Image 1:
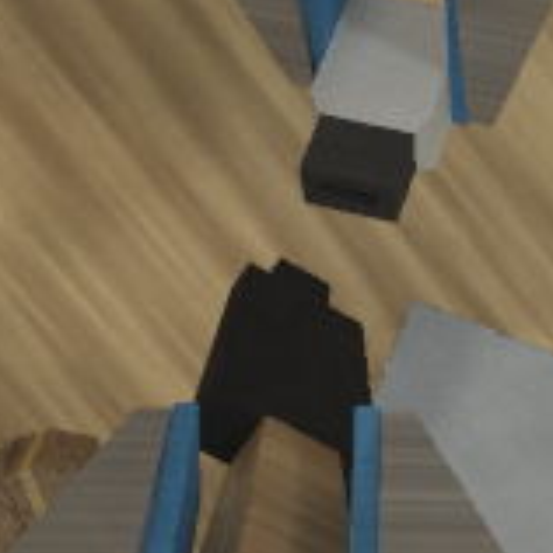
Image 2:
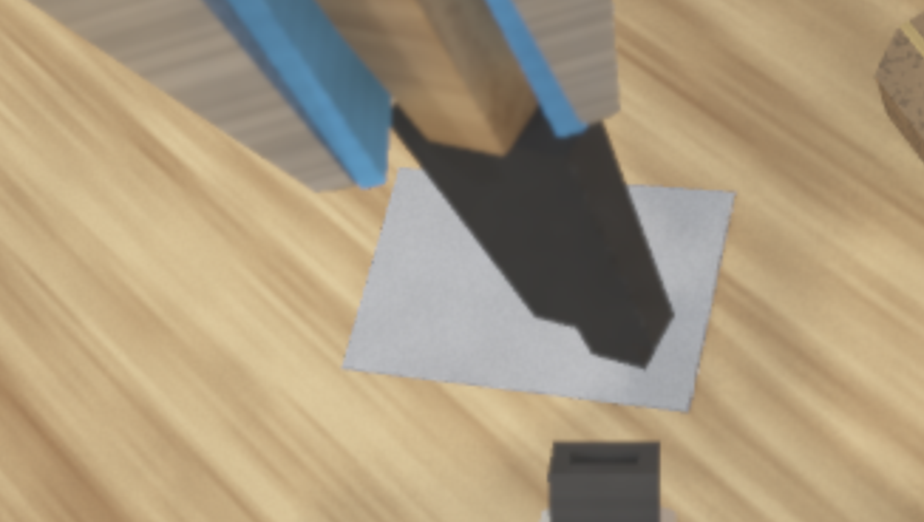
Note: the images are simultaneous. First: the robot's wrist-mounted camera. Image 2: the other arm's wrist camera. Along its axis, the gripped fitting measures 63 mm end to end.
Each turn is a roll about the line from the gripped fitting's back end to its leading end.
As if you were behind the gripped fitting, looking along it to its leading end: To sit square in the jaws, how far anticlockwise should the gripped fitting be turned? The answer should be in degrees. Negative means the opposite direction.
32
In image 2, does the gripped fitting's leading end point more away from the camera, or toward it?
away
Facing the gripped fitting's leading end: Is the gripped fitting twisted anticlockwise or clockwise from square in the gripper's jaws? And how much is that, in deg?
32 deg anticlockwise
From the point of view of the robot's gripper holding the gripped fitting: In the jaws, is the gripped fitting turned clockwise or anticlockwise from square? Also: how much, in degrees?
32 deg clockwise
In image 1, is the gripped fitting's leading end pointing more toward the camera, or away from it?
away
